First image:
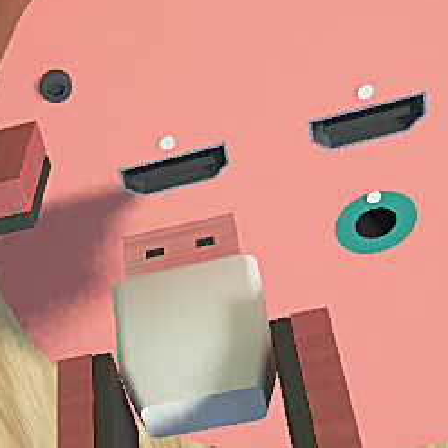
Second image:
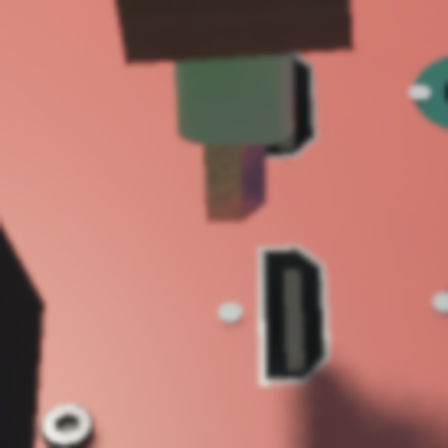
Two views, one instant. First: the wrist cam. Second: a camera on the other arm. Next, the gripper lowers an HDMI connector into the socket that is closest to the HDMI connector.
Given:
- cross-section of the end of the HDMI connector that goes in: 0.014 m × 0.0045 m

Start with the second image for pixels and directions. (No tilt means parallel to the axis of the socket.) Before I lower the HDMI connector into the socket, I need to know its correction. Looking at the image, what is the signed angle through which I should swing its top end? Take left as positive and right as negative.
3°
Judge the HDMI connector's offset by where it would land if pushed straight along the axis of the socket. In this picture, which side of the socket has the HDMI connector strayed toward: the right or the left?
It has strayed toward the left.
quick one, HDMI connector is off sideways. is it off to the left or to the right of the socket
to the left
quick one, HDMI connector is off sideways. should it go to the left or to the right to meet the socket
to the right
